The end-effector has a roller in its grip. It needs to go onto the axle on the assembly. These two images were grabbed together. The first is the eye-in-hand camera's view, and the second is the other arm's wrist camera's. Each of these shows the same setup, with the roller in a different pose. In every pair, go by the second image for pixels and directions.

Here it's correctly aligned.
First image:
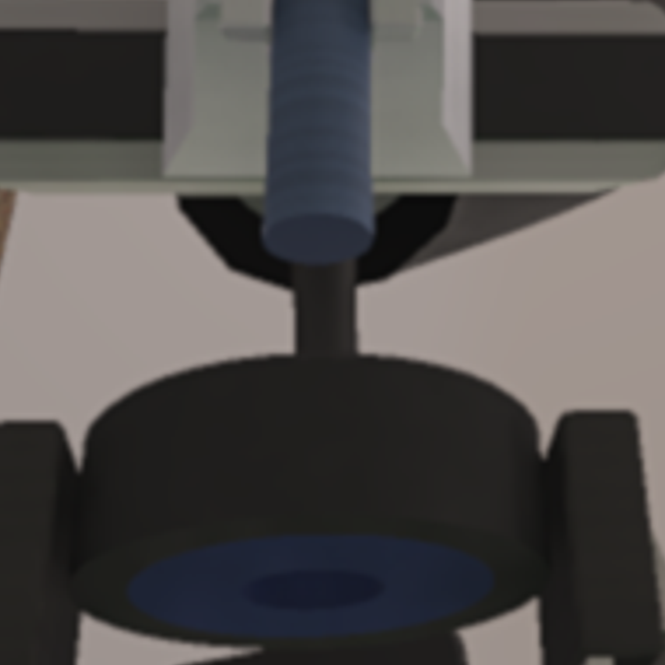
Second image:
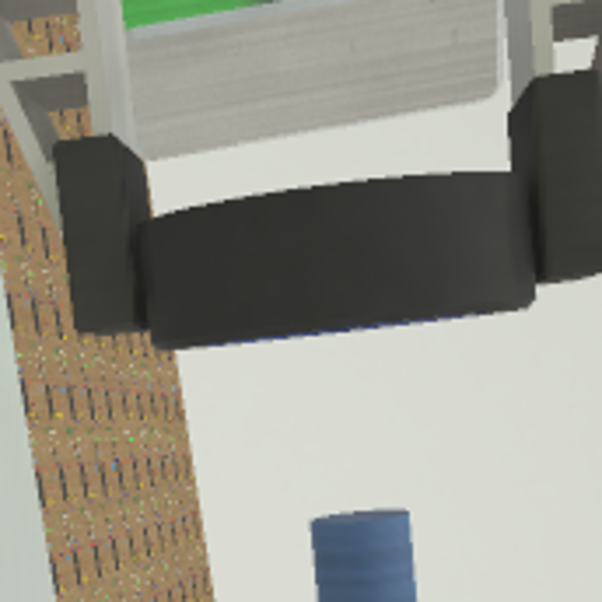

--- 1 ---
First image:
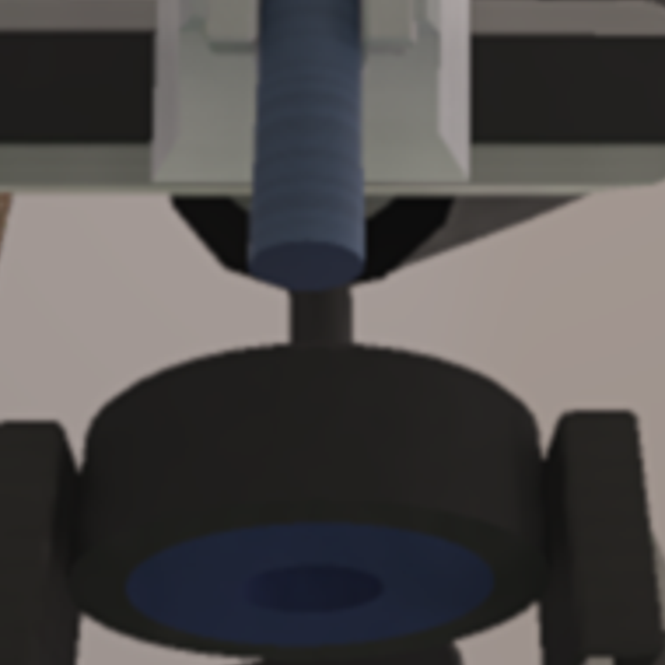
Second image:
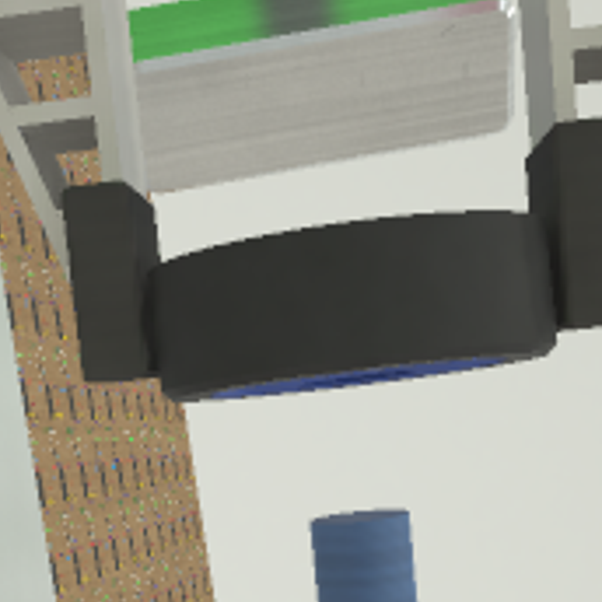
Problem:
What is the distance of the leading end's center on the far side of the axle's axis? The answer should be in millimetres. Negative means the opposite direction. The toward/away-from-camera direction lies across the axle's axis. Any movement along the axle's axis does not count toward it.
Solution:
-4.4
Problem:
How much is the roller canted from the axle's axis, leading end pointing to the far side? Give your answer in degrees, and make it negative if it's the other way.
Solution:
-4
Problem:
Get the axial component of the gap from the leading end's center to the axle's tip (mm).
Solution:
13.5 mm

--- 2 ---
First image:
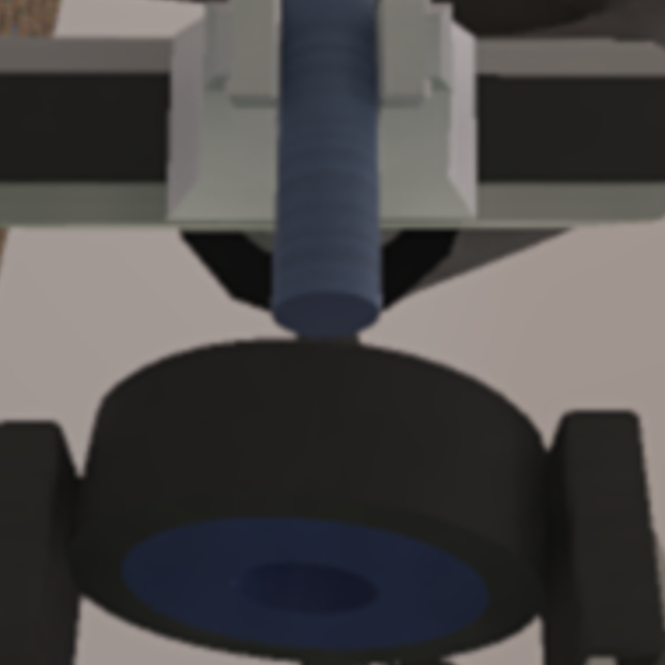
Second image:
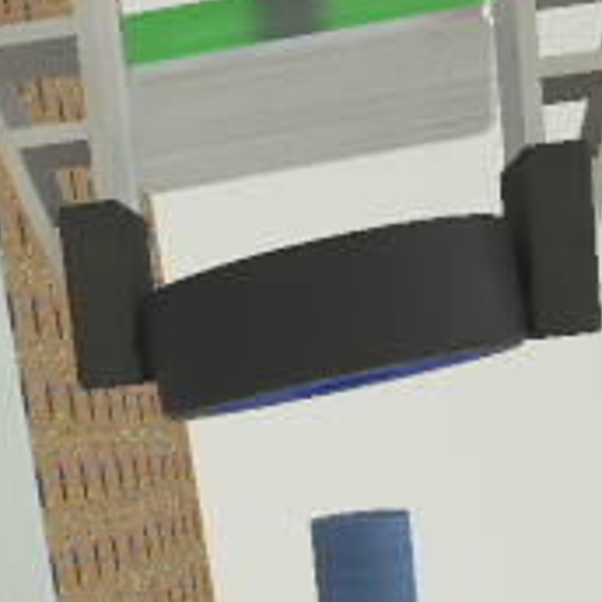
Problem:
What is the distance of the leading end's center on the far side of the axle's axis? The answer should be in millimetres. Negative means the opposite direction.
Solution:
4.2
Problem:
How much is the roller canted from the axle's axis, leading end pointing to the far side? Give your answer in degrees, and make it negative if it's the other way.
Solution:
-4
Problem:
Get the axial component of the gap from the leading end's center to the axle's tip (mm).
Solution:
13.0 mm

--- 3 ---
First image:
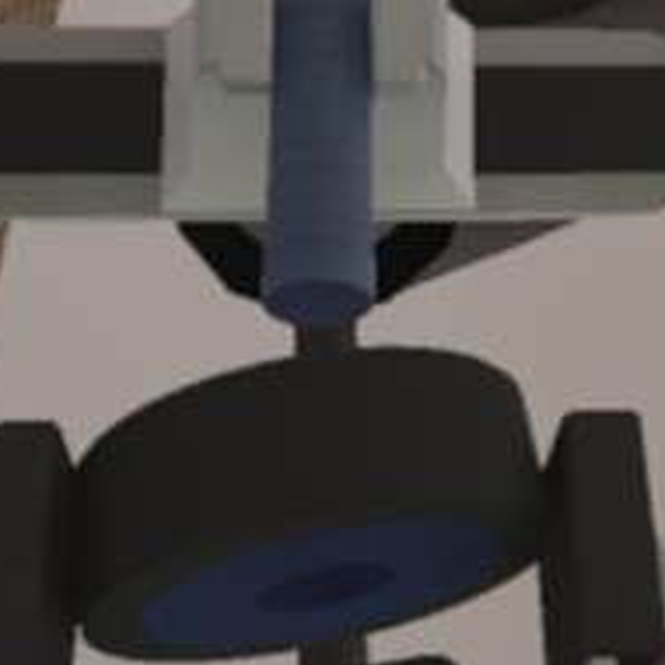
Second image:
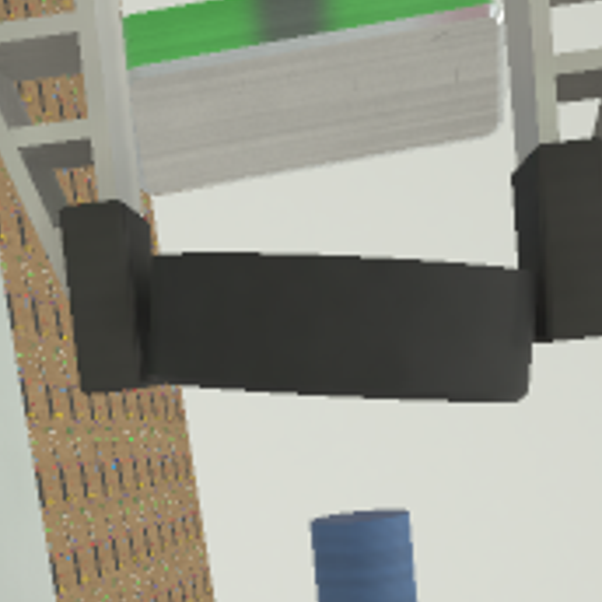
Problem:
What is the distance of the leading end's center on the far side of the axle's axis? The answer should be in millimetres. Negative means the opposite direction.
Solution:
1.3
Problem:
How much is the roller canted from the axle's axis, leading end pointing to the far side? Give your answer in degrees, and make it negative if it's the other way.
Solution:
0
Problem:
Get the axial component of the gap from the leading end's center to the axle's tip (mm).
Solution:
12.5 mm
